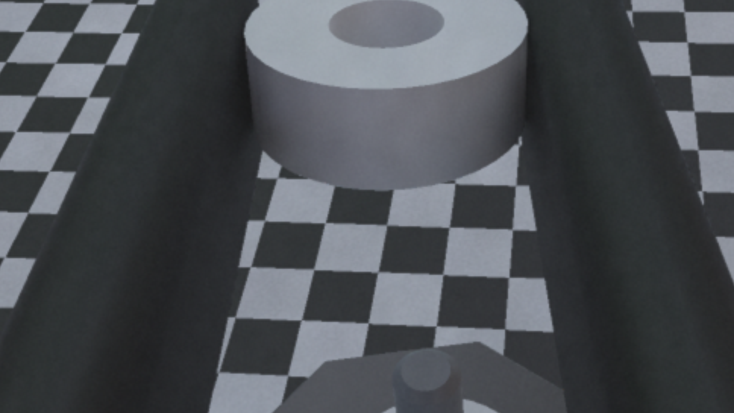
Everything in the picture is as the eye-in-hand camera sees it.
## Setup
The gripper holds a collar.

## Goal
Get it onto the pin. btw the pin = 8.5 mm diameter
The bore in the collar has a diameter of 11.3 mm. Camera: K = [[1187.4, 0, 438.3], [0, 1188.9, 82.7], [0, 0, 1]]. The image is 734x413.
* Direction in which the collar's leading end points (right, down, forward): [0.01, 0.88, 0.47]
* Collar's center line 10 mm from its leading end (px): (386, 28)
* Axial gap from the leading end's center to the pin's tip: 40.0 mm
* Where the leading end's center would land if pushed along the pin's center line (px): (416, 368)
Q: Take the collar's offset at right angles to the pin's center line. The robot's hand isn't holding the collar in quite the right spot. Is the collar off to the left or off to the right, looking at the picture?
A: It's off to the left.
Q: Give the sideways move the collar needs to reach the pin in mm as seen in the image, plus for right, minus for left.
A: +1.1 mm
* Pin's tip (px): (425, 370)
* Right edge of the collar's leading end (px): (523, 111)
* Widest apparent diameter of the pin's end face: 50 px
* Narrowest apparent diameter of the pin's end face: 40 px
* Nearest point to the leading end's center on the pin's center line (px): (401, 119)
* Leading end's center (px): (390, 118)
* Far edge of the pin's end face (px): (423, 350)
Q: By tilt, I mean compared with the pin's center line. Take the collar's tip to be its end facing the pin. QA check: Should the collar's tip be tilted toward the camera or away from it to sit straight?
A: The tip should be tilted 11° away from the camera.
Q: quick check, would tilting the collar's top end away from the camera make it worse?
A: yes
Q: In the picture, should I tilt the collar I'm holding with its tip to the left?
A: No
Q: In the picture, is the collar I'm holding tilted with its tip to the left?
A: Yes
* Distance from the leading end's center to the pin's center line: 1.2 mm
